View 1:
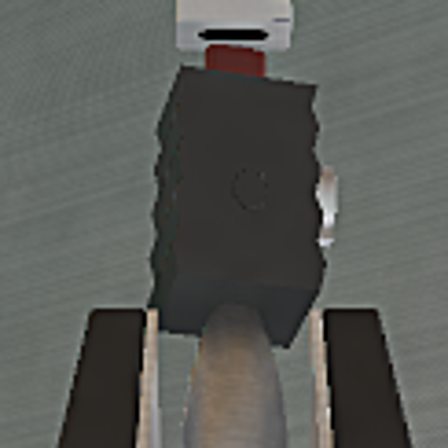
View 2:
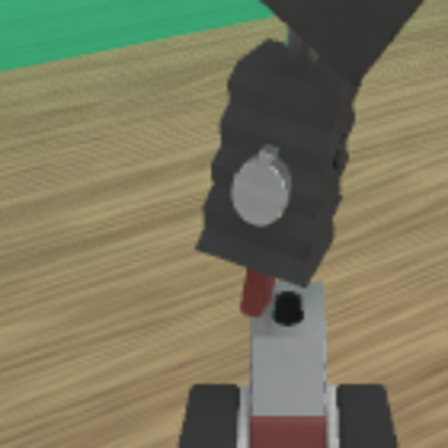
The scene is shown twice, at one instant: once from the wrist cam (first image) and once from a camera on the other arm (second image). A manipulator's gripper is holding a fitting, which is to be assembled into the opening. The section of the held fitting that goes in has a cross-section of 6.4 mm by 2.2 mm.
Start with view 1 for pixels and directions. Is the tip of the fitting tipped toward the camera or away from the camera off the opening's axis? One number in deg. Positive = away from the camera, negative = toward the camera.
12
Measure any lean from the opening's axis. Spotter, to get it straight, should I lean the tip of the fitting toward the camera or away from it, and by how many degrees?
Toward the camera, 12°
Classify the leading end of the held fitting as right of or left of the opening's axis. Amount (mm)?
right, 0.2 mm
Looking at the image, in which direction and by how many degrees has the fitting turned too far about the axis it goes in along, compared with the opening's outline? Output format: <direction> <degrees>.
clockwise 14
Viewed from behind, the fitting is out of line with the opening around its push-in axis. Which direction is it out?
Clockwise
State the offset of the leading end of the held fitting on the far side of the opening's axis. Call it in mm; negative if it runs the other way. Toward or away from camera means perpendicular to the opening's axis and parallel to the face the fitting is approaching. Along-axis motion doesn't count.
3.2
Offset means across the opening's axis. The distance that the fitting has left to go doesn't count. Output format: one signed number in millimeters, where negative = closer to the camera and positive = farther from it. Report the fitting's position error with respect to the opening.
3.2
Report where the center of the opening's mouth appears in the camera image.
(233, 35)
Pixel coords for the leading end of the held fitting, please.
(235, 52)
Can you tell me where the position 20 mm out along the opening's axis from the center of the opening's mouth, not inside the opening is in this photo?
(234, 285)
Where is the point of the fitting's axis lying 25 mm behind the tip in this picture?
(235, 352)
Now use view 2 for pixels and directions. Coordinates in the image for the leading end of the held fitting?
(255, 303)
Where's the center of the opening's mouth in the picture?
(288, 308)
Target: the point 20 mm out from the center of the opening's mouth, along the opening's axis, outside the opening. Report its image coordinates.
(288, 85)
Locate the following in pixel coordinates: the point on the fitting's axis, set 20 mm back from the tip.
(296, 84)
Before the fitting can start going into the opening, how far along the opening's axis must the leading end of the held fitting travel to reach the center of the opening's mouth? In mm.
0.5 mm
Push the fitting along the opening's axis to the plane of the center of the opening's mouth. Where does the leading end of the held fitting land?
(255, 309)
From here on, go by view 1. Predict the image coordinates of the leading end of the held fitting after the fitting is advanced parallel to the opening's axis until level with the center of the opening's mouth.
(235, 47)
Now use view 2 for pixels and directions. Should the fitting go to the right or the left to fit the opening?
It should go to the right.
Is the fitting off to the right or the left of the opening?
It's off to the left.
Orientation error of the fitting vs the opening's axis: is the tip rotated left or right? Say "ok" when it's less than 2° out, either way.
left
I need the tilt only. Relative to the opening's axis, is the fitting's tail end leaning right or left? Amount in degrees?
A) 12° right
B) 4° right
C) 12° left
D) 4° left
A
